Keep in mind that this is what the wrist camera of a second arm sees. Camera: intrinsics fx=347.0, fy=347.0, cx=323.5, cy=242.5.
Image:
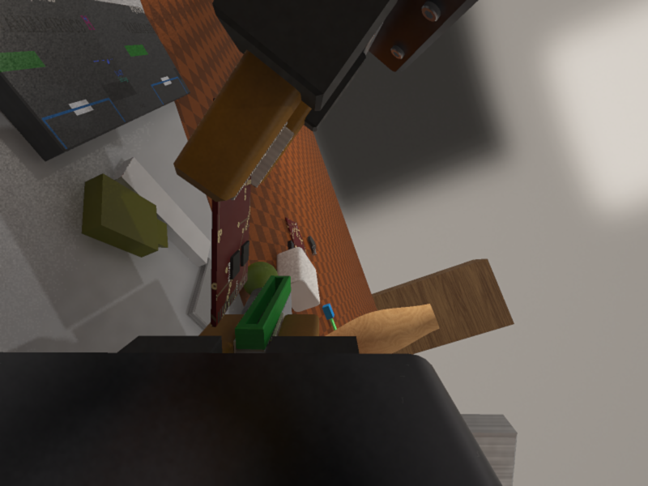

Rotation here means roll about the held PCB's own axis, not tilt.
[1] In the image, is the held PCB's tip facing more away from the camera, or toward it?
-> away
